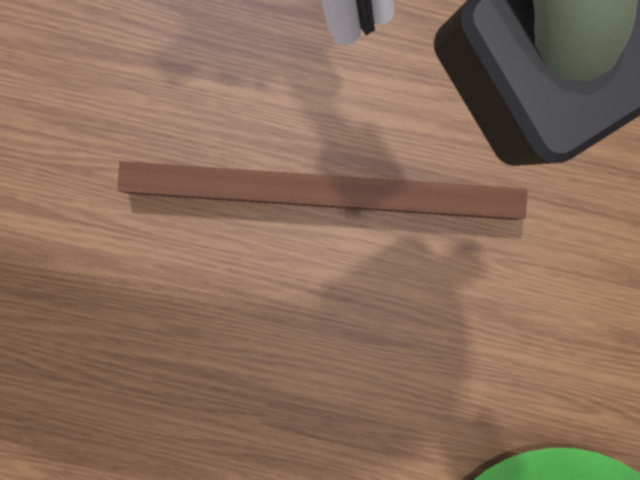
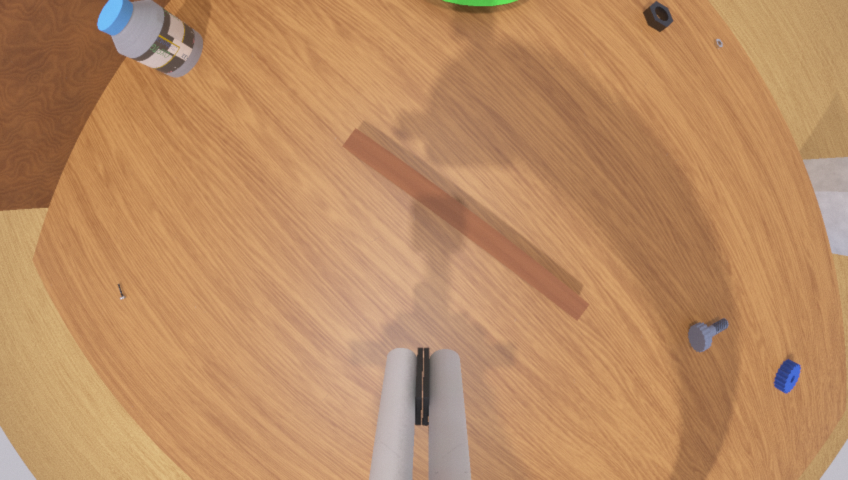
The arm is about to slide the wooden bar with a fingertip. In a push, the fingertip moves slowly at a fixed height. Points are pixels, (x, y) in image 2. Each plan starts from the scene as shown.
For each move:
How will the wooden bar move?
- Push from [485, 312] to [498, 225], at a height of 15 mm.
It slides, and turns counterclockwise by about 15° (seen from above).
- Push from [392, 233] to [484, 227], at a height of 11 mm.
It slides along with almost no turn.
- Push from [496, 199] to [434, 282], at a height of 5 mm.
It slides, and turns clockwise by about 25° (seen from above).
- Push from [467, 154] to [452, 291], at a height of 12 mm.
It slides, and turns counterclockwise by about 35° (seen from above).
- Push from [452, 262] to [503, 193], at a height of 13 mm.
It slides, and turns counterclockwise by about 25° (seen from above).
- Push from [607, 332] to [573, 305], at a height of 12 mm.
It slides along with almost no turn.
